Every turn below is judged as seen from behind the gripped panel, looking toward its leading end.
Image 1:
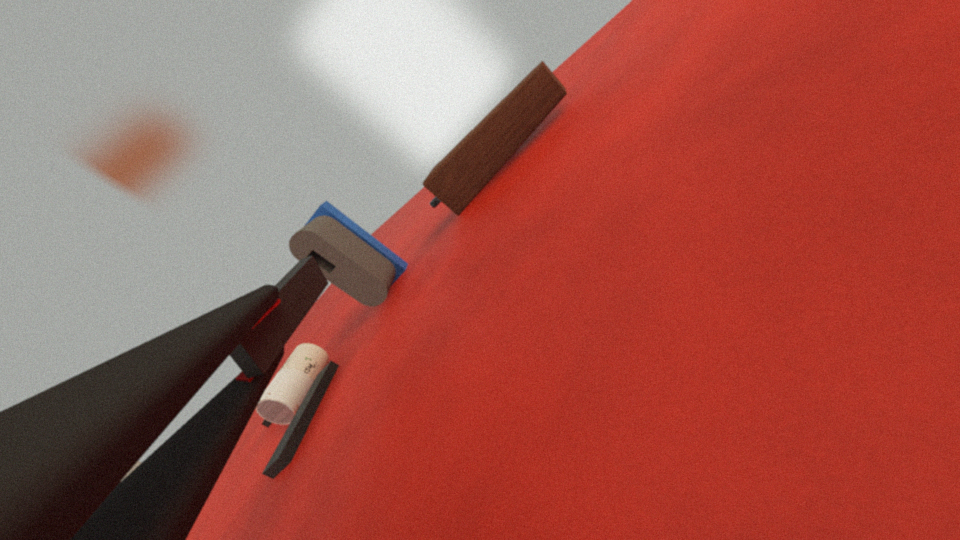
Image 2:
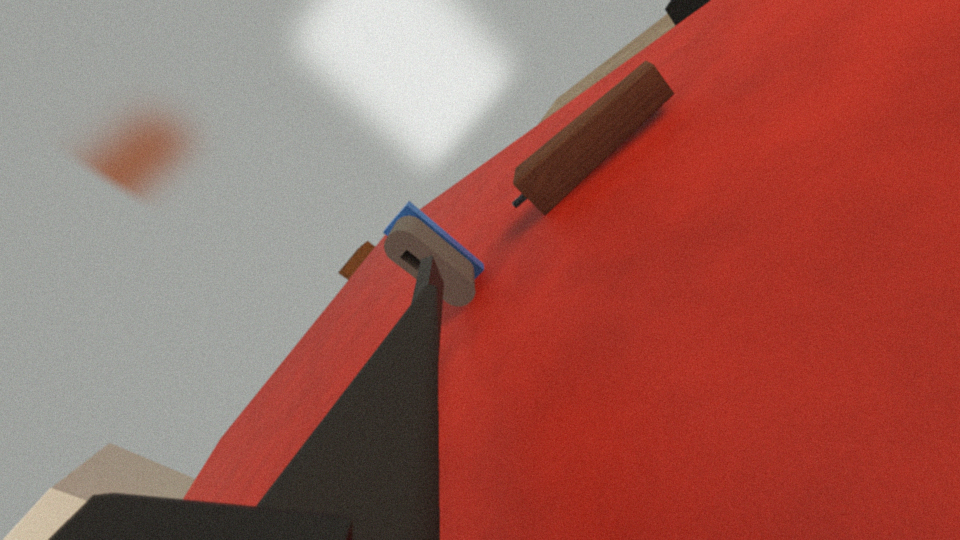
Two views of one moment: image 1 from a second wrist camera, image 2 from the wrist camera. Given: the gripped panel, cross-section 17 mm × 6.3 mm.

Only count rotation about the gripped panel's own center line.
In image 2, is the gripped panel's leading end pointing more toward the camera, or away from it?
away
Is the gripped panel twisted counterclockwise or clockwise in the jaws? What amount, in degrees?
counterclockwise, 26°
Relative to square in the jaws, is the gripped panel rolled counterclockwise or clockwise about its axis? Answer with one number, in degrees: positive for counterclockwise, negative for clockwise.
+26
